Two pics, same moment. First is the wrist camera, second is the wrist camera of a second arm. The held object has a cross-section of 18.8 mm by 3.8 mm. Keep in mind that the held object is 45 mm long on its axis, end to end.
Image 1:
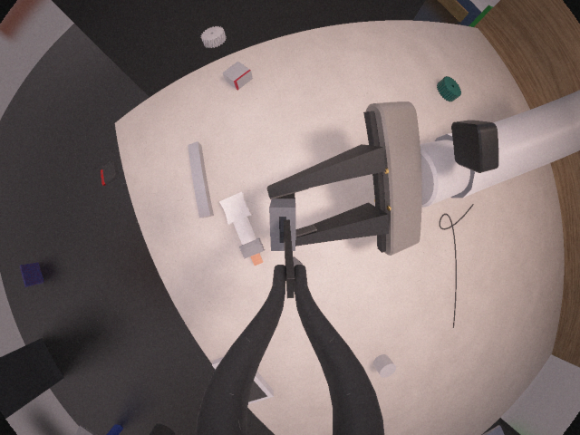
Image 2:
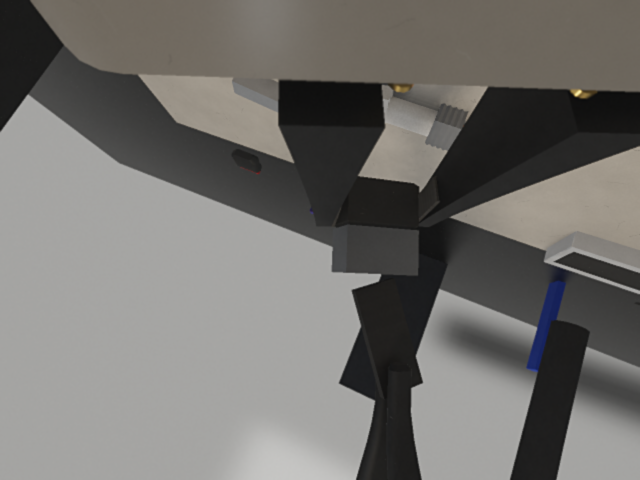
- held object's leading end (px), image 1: (286,230)
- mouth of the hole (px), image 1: (282,230)
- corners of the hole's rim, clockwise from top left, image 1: (279,216), (286,216), (286,243), (279,242)
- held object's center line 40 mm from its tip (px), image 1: (290,281)
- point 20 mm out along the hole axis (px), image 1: (281,244)
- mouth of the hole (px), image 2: (373,273)
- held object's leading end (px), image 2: (372,283)
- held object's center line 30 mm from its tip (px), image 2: (392,353)
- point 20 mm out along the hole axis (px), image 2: (372,321)
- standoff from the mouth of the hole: 4 mm
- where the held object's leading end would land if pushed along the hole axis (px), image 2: (373,273)
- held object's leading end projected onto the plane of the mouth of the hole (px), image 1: (286,228)

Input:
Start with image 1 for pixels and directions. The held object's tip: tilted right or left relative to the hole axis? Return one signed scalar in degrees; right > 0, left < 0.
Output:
-4

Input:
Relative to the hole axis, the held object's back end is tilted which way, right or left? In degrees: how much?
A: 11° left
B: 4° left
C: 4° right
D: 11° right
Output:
C

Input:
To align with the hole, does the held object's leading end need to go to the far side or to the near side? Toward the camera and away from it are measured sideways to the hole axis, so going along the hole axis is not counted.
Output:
far side

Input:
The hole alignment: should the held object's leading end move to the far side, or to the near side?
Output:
far side

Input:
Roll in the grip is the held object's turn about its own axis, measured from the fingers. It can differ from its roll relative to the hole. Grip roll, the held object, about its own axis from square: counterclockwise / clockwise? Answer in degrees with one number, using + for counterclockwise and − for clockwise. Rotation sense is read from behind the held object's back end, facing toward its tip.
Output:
0

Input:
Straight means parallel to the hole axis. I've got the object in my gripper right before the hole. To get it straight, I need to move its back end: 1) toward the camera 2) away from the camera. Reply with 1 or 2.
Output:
1
